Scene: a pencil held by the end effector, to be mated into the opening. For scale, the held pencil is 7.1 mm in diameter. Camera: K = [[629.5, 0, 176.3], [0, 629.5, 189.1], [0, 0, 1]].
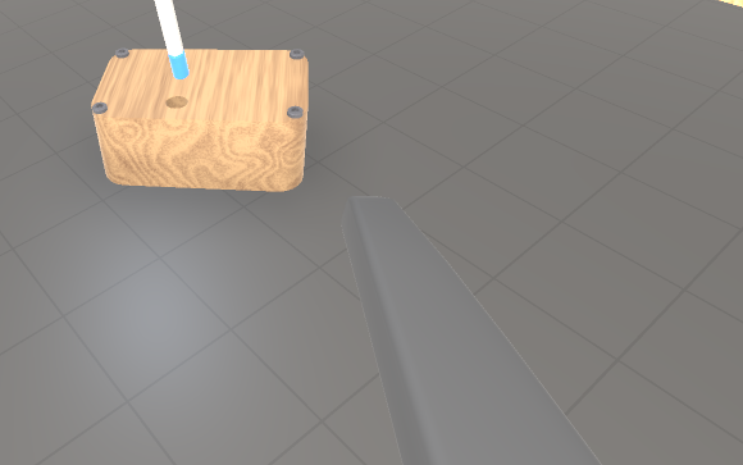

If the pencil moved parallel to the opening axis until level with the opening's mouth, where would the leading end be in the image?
(183, 97)

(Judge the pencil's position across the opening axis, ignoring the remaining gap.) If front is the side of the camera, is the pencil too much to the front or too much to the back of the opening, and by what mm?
Too much to the back, 3.1 mm.

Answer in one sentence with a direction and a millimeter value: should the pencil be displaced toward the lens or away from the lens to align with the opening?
It should be displaced 3.1 mm toward the lens.

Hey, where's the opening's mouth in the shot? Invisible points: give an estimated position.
(176, 101)

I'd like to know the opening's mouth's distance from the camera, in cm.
28.8 cm

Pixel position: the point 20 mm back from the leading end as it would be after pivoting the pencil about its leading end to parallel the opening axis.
(178, 34)

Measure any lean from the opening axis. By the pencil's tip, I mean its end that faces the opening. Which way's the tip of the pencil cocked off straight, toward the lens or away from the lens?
Away

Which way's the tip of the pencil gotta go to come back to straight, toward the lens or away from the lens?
Toward

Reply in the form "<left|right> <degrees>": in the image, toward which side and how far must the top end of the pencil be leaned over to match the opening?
right 7

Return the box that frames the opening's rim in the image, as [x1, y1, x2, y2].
[165, 95, 187, 108]

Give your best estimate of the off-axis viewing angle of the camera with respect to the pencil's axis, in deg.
49

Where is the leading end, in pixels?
(181, 75)

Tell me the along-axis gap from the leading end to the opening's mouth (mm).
11.6

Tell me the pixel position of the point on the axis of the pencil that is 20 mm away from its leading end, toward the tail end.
(173, 39)

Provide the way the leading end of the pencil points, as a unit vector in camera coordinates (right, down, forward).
[0.19, 0.60, 0.78]

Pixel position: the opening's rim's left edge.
(165, 102)
